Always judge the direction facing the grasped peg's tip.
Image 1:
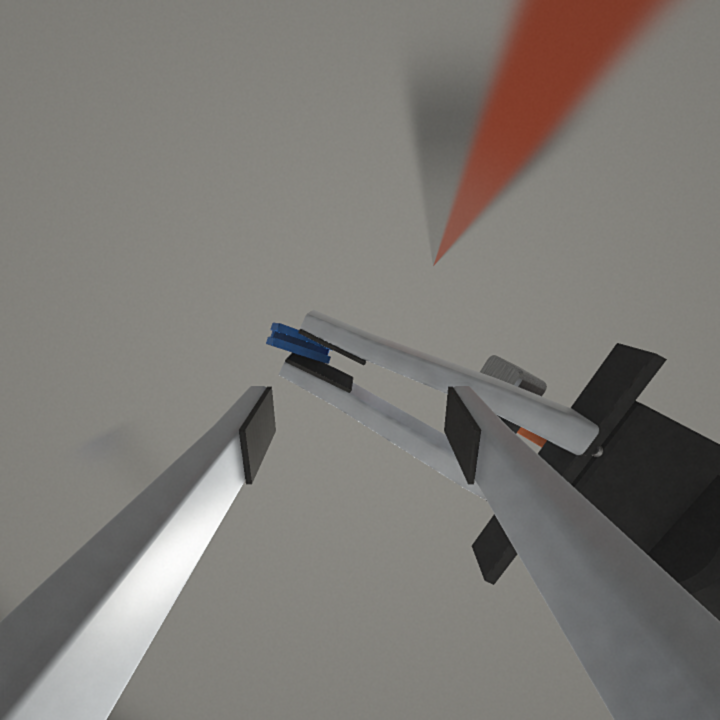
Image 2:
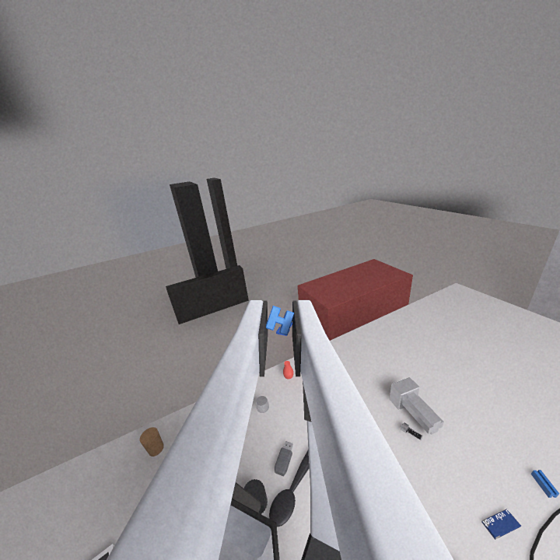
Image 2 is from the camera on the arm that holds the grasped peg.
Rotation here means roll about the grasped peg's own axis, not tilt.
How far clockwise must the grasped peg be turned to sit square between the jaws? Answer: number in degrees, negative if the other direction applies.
19
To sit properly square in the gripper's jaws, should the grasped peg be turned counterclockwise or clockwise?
clockwise
